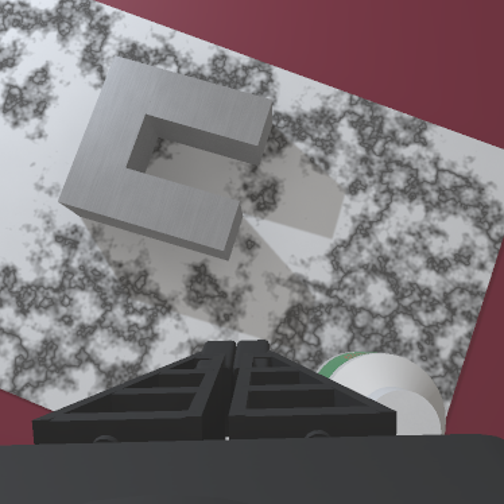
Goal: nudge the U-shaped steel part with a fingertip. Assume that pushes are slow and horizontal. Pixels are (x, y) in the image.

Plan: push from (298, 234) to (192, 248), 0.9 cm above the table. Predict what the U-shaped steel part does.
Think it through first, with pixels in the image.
In the image, it goes mostly left.
The center of mass is at (164, 157). Projected to the push's height, it's at (167, 162).
The push's line passes below the center of mass.
Pushing left, below the center of mass, turns it clockwise.
Answer: It slides, and turns clockwise by about 25° (seen from above).
